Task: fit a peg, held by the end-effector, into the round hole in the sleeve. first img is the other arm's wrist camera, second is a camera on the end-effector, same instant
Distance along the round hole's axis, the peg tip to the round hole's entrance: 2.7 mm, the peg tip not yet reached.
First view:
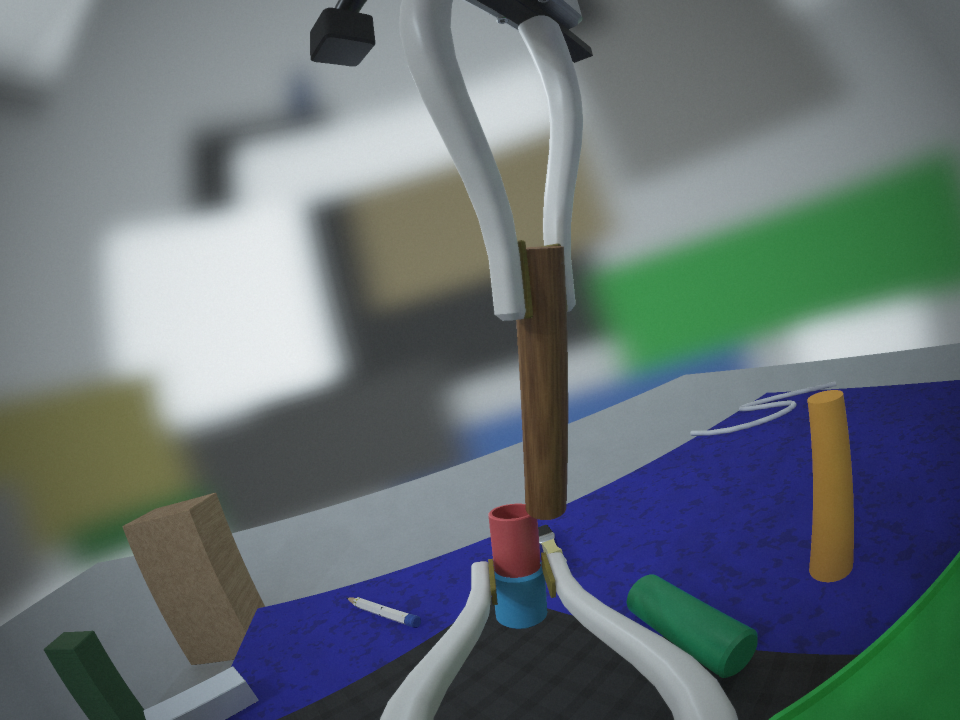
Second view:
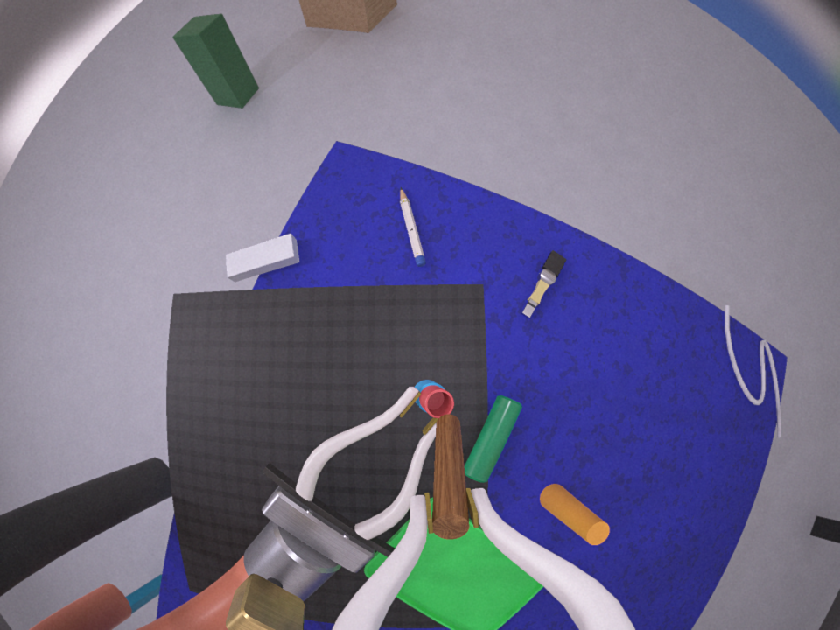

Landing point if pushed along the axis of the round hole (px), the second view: [447, 424]
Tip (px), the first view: [546, 506]
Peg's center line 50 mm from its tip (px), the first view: [544, 385]
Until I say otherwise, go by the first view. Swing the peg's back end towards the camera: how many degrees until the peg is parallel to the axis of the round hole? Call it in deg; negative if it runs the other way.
-19
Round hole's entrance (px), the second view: [439, 404]
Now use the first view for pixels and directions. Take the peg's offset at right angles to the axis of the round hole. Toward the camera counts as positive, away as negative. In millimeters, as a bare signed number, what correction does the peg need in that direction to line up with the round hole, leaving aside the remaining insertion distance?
-6.0
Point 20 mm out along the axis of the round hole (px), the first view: [507, 463]
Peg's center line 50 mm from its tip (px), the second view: [449, 469]
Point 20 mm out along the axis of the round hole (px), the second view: [446, 409]
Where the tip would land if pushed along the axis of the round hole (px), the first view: [546, 513]
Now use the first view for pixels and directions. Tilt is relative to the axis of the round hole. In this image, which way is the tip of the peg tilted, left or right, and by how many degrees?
Left, 2 degrees
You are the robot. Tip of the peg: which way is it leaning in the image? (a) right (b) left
b
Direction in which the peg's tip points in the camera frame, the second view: [0.05, -0.19, 0.98]
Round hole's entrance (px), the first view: [512, 511]
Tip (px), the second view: [448, 424]
